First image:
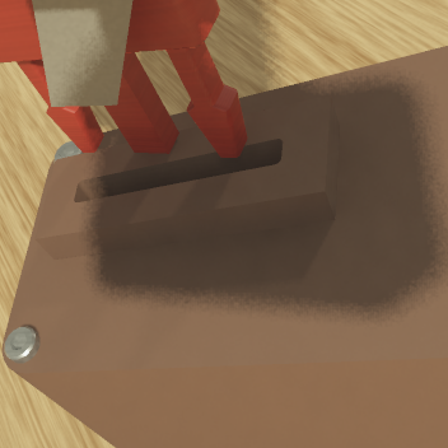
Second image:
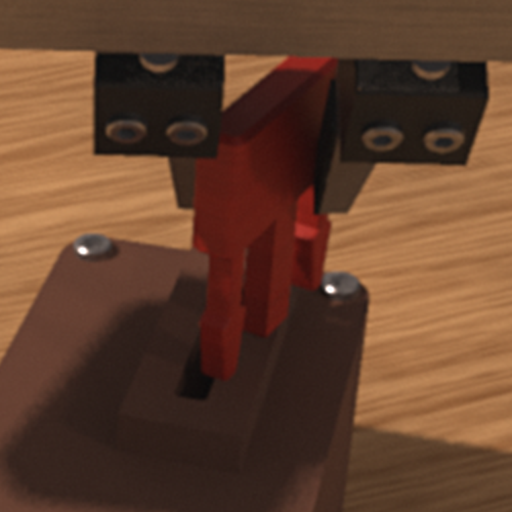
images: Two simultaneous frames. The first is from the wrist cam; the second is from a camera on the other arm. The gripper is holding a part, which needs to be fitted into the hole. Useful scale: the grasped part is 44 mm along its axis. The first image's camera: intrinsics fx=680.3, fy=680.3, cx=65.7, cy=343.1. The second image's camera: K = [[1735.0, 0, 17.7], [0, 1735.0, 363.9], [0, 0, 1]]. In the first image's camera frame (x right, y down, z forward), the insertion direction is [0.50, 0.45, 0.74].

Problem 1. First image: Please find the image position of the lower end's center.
(157, 144)

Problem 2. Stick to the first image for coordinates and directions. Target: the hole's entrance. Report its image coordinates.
(170, 173)

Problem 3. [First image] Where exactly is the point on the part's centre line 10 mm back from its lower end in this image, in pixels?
(134, 105)

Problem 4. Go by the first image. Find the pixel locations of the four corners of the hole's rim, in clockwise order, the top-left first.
(78, 181), (283, 137), (280, 163), (73, 203)

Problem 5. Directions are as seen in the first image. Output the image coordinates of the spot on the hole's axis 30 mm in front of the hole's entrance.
(87, 37)

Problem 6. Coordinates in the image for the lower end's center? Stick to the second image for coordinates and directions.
(263, 324)

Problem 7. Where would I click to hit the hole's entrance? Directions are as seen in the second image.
(216, 330)

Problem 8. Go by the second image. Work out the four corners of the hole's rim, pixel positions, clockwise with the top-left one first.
(225, 265), (255, 270), (206, 401), (172, 395)

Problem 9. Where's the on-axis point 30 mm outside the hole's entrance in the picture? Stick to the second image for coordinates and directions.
(227, 167)

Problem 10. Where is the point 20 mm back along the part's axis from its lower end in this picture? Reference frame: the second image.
(273, 219)

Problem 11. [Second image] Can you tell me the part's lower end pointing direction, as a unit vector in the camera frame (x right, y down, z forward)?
[0.01, 0.81, 0.59]

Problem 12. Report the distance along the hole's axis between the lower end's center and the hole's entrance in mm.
0 mm

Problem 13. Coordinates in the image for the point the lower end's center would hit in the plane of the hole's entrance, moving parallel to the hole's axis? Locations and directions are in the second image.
(263, 325)

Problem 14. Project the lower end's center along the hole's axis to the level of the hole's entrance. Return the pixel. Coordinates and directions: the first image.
(158, 145)

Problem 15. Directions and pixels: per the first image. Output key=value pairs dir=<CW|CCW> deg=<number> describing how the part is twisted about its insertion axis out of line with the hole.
dir=CW deg=17

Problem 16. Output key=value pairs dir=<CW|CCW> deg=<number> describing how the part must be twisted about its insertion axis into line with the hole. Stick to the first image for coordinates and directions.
dir=CCW deg=17

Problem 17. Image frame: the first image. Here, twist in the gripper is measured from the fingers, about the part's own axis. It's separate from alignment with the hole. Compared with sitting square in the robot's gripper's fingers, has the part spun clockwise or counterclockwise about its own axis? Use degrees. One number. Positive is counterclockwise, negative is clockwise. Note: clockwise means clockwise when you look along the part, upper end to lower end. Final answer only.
-30

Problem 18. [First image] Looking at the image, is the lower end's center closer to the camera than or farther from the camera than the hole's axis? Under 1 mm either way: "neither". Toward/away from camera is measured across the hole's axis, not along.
farther

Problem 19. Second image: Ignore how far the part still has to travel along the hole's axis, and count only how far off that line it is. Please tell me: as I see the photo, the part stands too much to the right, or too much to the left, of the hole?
Too much to the right

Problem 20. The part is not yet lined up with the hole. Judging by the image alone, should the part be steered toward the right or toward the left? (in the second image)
Toward the left
